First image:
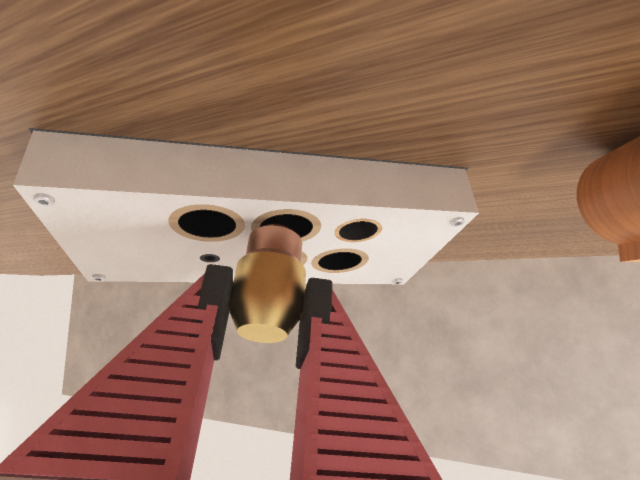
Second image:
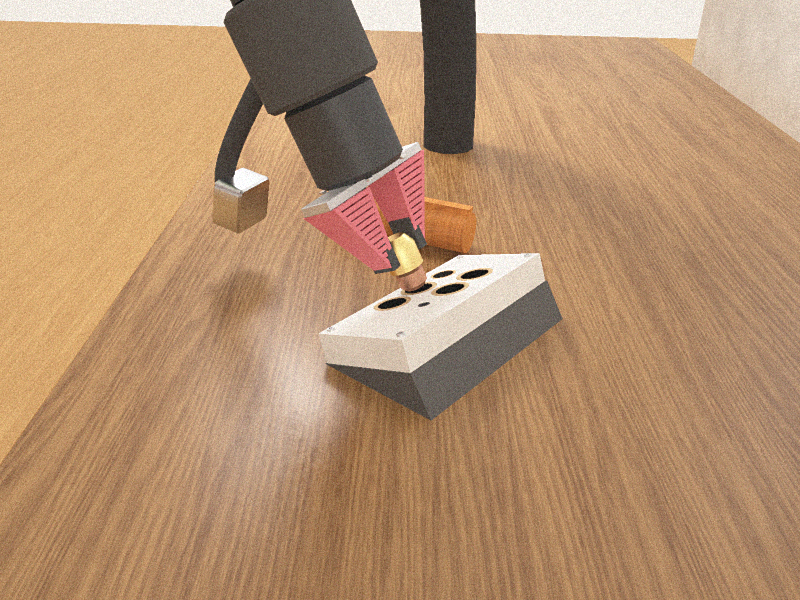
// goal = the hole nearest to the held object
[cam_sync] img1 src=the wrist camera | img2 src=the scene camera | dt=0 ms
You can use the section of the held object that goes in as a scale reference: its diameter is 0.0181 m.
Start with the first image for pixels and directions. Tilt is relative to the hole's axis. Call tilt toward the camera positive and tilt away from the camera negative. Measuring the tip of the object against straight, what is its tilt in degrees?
-7°
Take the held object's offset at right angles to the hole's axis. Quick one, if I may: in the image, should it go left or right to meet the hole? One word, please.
right
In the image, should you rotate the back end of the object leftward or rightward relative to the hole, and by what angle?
Rightward, 8°
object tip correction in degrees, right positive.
-8
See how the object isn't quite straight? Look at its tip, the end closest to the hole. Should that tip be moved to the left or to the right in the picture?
Left
